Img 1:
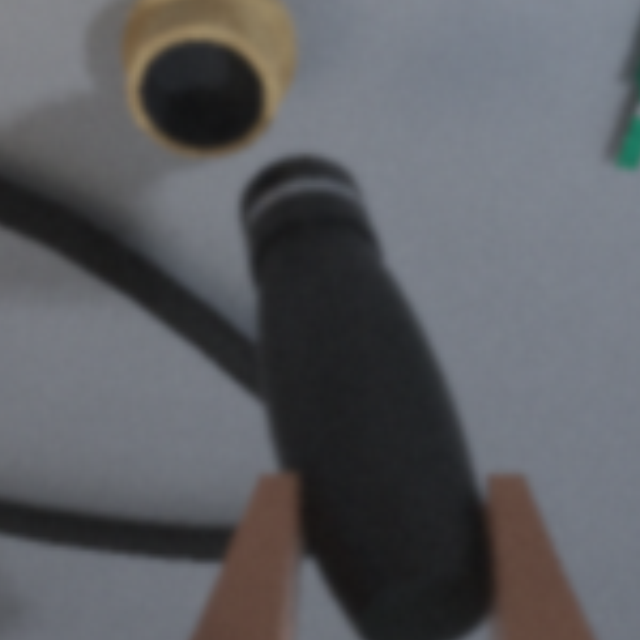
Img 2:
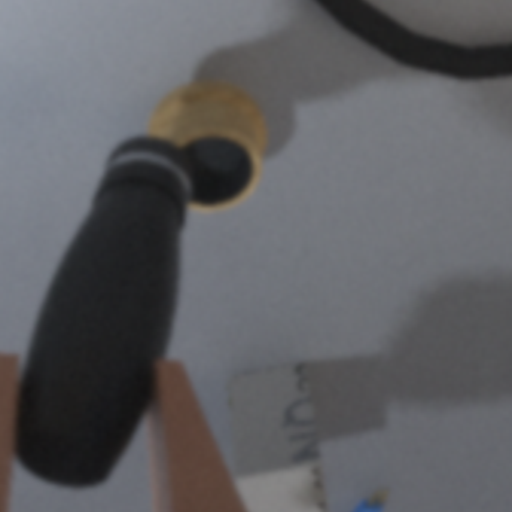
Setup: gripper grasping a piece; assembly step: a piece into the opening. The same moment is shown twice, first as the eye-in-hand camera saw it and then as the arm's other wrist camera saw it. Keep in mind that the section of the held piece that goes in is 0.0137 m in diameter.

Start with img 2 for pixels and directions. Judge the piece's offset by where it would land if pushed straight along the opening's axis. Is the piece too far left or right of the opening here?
left
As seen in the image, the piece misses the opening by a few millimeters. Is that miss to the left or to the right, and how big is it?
To the left, 9.7 mm
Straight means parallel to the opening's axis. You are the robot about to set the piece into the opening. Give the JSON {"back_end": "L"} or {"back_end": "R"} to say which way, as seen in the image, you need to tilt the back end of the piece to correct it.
{"back_end": "R"}
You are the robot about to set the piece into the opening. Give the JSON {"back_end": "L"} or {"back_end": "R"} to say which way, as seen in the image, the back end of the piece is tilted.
{"back_end": "L"}
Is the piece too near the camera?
Yes
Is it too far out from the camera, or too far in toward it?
Too far in toward the camera, 9.2 mm.
